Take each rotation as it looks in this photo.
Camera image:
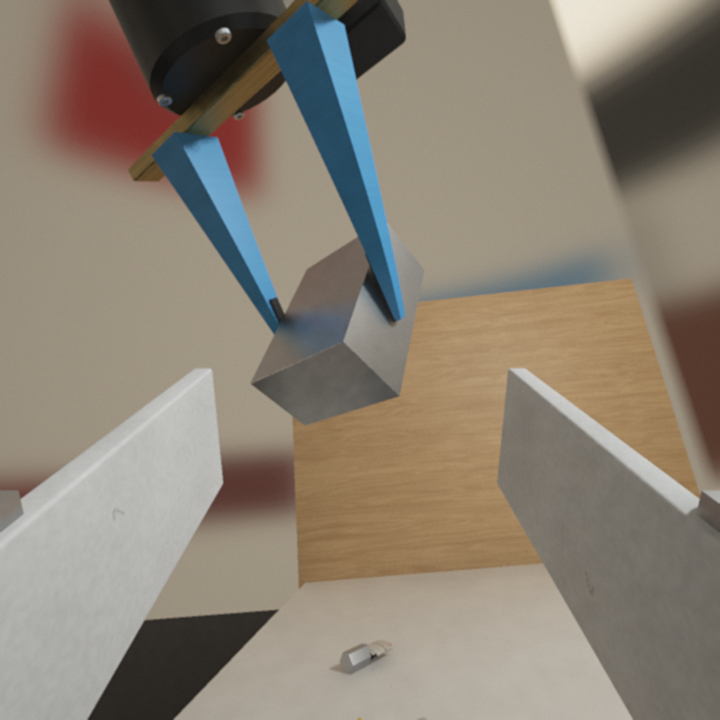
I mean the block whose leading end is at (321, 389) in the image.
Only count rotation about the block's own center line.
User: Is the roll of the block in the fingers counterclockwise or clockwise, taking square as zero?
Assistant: Counterclockwise
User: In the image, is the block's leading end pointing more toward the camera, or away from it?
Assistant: Toward
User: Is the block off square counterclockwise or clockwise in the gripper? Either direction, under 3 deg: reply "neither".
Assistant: Counterclockwise
